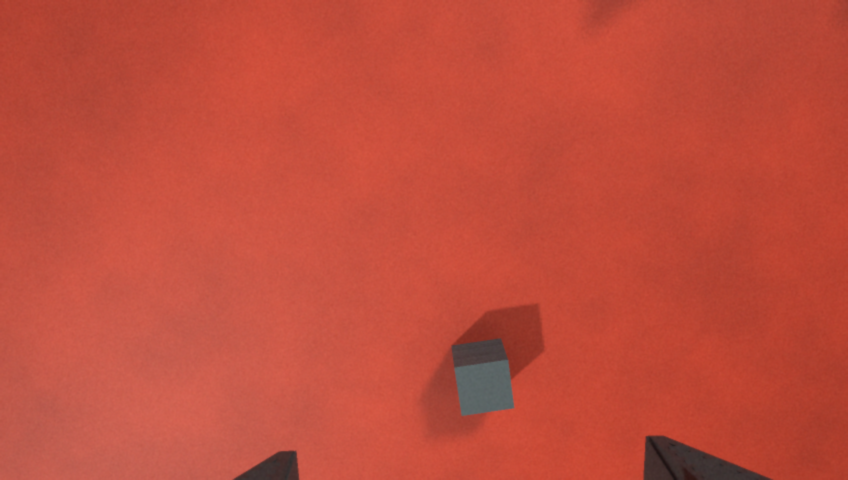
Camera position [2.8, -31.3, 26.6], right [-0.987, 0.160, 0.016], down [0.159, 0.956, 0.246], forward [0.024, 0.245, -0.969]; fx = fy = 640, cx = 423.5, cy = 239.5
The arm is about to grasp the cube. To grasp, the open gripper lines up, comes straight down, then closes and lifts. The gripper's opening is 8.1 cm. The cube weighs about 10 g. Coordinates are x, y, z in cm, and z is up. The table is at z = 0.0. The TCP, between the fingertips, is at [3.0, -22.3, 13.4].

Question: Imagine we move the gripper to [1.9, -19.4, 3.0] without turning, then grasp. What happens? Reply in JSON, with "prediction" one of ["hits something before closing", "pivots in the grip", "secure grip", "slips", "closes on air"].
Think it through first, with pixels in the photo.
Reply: Open fingertips: [384, 379] and [585, 370]
Their height above the table: 3.0 cm
Way in: clear.
Between the pads: nothing. They close 0.7 cm short of it.
Answer: {"prediction": "closes on air"}
